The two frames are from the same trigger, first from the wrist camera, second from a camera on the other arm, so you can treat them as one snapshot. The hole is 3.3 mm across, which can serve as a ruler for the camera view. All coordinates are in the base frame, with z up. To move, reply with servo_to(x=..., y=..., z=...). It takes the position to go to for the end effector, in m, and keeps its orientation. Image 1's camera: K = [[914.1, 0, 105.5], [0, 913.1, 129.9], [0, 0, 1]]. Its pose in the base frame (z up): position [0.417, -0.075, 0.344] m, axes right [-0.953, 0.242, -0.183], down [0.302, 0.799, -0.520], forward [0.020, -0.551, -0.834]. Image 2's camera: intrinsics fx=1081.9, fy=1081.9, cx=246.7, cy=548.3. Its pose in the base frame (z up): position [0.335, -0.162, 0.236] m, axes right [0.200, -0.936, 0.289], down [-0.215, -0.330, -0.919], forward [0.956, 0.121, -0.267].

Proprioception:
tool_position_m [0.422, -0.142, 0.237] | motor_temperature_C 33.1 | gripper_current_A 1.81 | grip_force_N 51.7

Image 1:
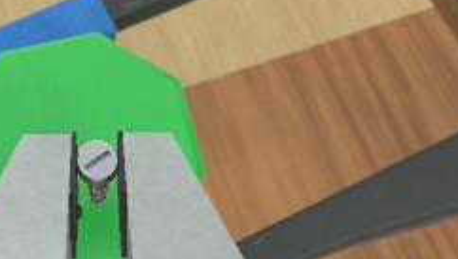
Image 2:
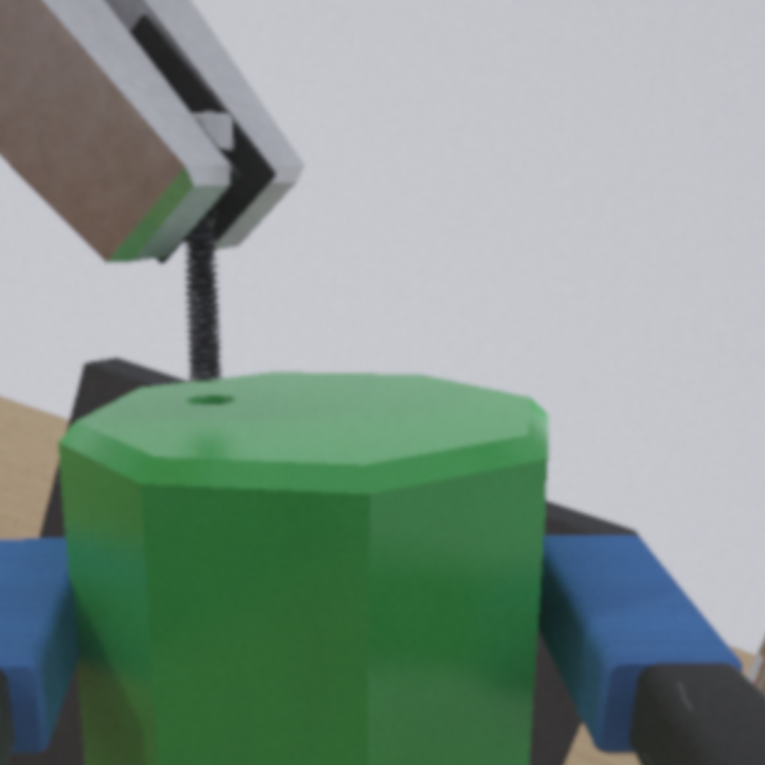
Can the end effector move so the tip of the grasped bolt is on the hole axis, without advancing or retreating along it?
servo_to(x=0.426, y=-0.141, z=0.237)
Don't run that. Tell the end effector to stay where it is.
servo_to(x=0.422, y=-0.142, z=0.237)
